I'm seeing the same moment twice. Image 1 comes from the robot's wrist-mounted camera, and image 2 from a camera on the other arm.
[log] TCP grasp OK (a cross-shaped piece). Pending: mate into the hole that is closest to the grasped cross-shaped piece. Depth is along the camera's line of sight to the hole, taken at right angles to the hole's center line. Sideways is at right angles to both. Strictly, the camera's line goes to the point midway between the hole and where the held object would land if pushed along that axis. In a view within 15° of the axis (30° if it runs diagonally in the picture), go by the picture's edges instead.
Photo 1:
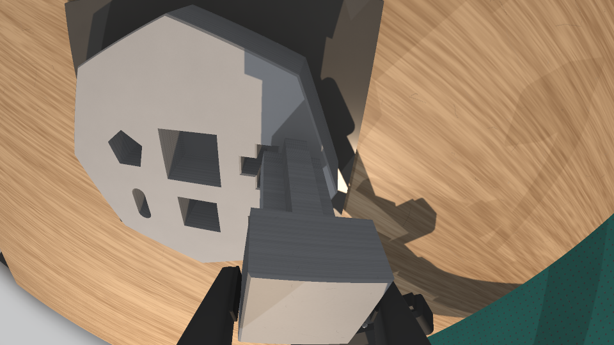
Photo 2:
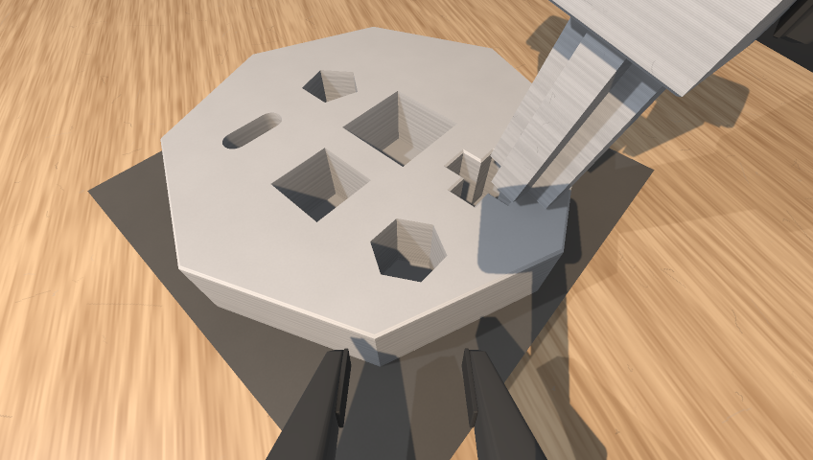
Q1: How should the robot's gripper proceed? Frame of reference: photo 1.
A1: Swing the cross-shaped piece's tail end 10.4 deg left and 5.7 deg to the far side, pivoting on its tip. Twist it 7.7 deg counterclockwise, as seen from its tail end. Shift the cross-shaped piece 12.7 mm left and 11.6 mm to the far side. Then push it straight in.
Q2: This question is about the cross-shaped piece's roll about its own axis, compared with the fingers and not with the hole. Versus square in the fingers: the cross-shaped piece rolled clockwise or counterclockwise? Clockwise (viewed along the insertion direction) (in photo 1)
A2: Clockwise
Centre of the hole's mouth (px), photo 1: (266, 169)
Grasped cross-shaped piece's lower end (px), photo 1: (290, 163)
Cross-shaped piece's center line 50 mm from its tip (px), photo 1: (296, 222)
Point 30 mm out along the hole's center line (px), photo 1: (256, 201)
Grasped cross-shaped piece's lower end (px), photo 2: (526, 175)
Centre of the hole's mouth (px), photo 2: (484, 176)
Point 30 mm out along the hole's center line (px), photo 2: (498, 121)
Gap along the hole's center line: 3.7 mm
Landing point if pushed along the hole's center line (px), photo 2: (523, 181)
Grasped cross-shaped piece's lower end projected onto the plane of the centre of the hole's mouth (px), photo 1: (291, 160)
